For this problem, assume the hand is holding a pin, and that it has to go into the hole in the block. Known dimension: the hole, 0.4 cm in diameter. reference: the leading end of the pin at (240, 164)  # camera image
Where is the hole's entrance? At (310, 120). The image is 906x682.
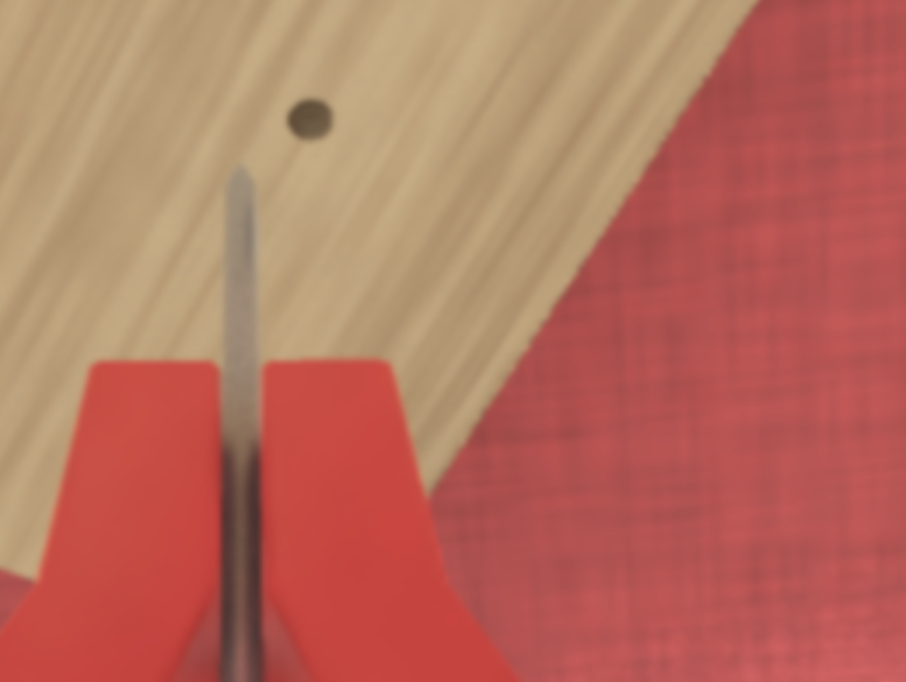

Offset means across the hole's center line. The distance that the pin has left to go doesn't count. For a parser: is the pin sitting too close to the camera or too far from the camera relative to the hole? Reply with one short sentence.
It is too far from the camera.
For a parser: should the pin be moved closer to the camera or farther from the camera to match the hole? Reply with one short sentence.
It should be moved closer to the camera.
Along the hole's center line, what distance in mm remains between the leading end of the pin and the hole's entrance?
2.1 mm
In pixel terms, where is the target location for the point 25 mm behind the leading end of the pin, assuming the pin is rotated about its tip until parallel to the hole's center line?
(241, 336)
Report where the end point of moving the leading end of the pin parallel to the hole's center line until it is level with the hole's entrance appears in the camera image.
(240, 151)
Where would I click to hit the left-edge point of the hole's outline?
(286, 120)
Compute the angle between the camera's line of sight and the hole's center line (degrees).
29
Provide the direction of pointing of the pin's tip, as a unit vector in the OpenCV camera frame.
[-0.01, -0.50, 0.87]
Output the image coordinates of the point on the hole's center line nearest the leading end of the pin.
(311, 132)
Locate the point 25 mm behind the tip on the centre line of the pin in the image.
(241, 336)
